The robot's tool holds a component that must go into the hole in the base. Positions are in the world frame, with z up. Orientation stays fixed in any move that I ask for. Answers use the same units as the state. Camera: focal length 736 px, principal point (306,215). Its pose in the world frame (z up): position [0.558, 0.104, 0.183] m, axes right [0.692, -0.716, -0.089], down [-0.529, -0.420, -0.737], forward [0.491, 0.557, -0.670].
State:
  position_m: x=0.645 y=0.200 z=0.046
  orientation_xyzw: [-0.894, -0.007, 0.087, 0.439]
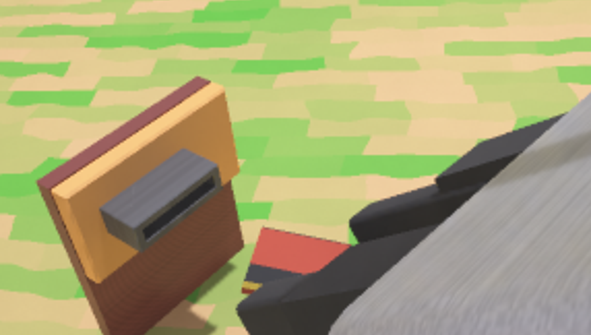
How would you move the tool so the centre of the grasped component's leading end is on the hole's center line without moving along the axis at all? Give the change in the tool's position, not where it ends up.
x=0.000 y=0.000 z=0.005

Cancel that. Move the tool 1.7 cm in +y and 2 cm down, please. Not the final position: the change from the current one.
x=0.000 y=0.017 z=-0.020

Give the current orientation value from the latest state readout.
[-0.894, -0.007, 0.087, 0.439]
